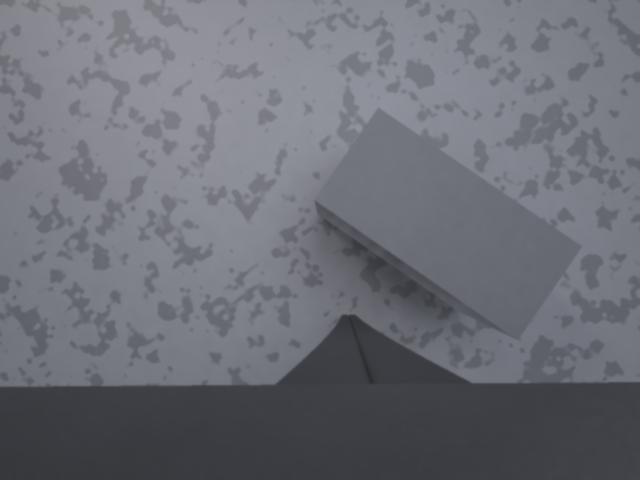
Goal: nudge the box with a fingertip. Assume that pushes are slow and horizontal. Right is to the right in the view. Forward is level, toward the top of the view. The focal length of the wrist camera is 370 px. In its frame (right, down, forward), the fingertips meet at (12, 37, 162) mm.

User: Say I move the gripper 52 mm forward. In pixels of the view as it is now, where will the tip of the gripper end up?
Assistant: (347, 205)

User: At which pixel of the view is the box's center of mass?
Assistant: (425, 227)

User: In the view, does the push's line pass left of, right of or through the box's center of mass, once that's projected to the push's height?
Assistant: Left of it

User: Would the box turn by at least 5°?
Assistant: Yes

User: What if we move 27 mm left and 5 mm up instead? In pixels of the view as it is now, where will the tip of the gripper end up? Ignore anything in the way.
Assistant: (286, 327)

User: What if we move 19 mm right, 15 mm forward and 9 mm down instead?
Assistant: (387, 288)

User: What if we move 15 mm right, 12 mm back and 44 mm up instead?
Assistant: (403, 391)
